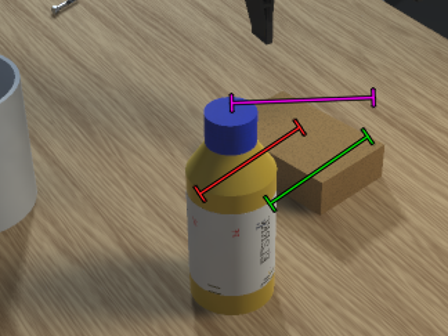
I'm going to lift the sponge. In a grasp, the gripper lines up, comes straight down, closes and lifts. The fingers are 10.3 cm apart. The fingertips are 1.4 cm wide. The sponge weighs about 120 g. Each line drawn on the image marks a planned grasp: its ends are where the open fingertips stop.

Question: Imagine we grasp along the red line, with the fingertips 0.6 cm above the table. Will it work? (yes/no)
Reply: no
